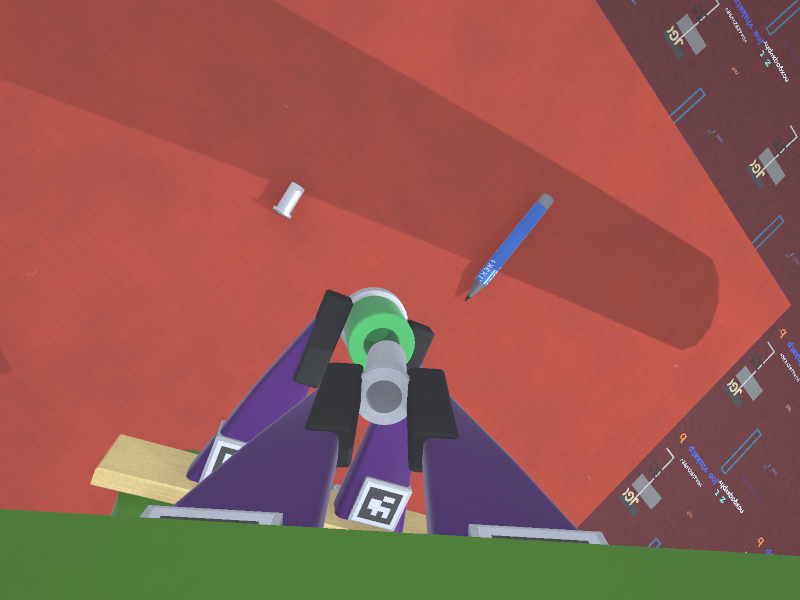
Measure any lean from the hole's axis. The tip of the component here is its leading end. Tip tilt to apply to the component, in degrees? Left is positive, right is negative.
+9.0°
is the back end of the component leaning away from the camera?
no
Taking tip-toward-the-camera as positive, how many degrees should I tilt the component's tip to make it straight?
3.9 degrees
